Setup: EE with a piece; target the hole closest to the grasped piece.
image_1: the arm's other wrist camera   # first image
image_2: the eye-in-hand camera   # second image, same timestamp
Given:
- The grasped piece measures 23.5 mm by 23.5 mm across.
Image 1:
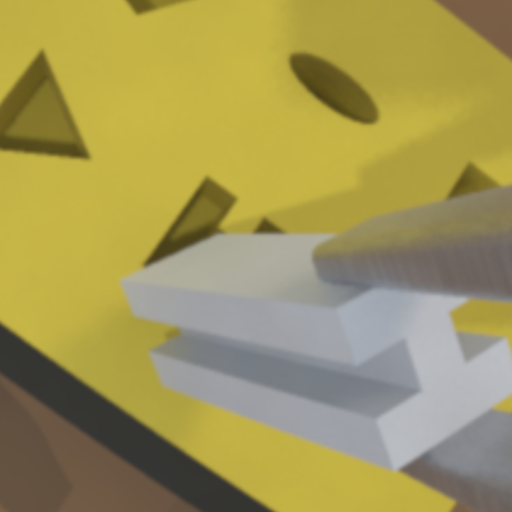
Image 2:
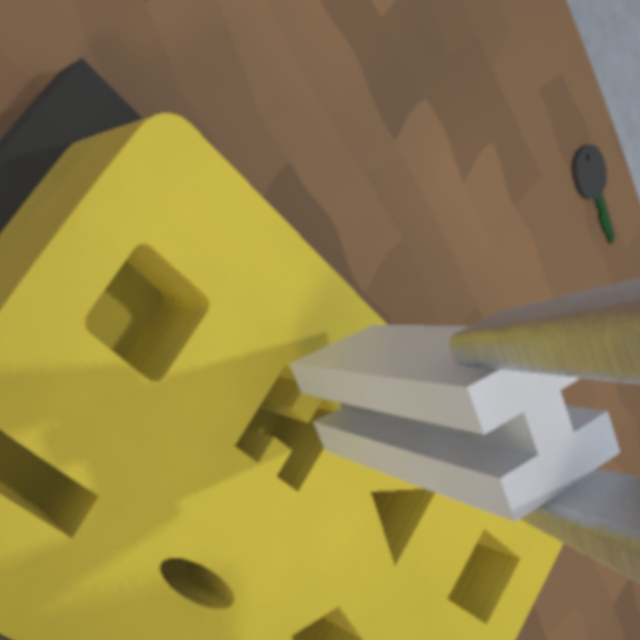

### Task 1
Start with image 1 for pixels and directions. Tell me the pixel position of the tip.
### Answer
[191, 309]
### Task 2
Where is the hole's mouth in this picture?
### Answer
[220, 252]
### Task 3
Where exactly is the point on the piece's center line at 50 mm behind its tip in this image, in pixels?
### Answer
[315, 331]
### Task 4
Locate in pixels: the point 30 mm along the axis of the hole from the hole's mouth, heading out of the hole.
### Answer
[243, 243]
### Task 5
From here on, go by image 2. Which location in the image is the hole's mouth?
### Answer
[291, 429]
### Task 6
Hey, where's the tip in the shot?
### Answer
[348, 387]
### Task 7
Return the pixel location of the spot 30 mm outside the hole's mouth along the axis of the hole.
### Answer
[368, 453]
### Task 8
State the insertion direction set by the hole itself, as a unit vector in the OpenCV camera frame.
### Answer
[-0.65, -0.05, 0.75]
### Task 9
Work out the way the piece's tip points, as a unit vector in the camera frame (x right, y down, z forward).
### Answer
[-0.42, 0.03, 0.91]
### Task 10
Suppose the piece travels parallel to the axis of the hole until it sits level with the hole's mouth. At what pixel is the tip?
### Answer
[318, 380]
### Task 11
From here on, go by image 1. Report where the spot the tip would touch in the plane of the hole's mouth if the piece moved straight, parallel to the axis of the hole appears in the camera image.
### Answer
[184, 309]
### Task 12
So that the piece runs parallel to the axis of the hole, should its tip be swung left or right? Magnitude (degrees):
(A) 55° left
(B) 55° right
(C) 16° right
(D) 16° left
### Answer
C
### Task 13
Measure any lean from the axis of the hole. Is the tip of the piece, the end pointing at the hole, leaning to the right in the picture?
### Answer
No
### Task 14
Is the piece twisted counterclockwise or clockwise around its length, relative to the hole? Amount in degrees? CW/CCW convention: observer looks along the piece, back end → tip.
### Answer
Clockwise, 31°
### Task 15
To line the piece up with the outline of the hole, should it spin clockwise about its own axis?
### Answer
No
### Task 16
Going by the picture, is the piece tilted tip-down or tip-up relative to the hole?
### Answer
tip-up
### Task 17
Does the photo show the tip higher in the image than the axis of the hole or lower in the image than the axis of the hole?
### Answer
Lower
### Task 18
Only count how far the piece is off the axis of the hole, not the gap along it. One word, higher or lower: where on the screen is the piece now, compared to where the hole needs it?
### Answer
lower
